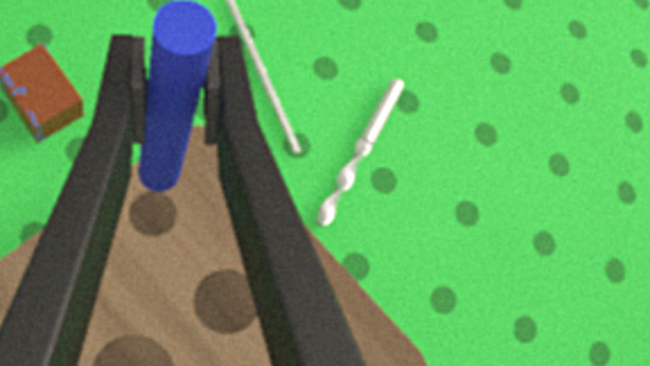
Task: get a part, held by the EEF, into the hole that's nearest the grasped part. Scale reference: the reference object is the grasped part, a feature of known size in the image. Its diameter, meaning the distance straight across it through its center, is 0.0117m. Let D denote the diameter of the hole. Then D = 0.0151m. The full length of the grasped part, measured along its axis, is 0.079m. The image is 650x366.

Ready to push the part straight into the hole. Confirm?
Yes. It's lined up and straight, so slide it straight in.
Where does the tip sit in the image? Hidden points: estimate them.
(159, 172)
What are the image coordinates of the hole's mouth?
(151, 213)
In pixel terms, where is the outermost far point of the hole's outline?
(155, 191)
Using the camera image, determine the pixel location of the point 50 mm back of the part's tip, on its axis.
(172, 94)
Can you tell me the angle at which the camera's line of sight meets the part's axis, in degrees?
20°
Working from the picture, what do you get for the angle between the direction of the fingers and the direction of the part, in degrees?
70°
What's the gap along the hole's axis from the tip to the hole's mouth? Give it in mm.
Can't tell exactly at this size: about 30 to 56 mm. A closer look would help.
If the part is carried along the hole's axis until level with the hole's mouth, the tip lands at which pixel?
(151, 213)
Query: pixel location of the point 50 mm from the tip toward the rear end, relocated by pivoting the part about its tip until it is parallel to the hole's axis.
(173, 93)
